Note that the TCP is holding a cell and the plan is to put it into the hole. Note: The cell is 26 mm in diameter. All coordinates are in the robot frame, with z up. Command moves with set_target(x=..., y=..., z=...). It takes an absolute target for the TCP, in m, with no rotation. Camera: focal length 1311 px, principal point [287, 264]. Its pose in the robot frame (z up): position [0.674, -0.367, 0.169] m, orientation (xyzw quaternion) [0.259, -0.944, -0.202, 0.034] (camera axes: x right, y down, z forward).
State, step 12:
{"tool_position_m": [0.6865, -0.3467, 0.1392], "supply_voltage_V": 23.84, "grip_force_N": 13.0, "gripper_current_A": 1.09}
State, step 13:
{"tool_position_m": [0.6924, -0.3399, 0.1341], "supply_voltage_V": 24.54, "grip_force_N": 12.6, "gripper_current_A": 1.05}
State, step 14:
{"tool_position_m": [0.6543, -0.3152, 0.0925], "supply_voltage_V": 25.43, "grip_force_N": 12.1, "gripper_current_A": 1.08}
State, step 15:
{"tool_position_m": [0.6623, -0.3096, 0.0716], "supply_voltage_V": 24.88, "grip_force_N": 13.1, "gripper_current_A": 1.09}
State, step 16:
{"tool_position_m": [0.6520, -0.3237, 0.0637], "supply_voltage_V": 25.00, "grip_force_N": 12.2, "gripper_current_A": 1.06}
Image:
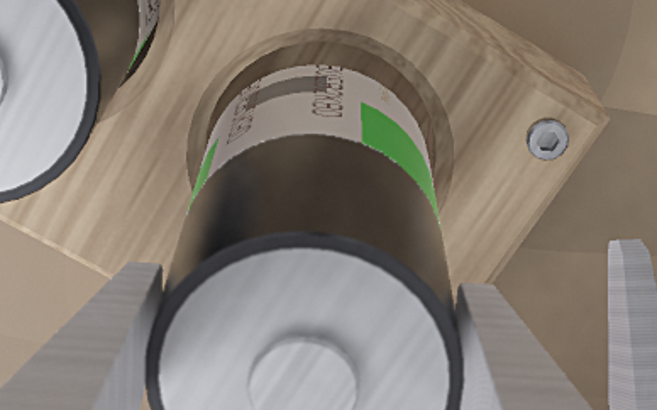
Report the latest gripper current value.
1.06 A

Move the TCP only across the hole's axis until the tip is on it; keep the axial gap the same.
set_target(x=0.6517, y=-0.3238, z=0.0637)

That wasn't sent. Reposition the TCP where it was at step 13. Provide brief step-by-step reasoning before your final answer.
Now at [0.6520, -0.3237, 0.0637]
Move by [0.0404, -0.0162, 0.0704]
x: 0.6520 + 0.0404 = 0.6924
y: -0.3237 - 0.0162 = -0.3399
z: 0.0637 + 0.0704 = 0.1341
So: set_target(x=0.6924, y=-0.3399, z=0.1341)
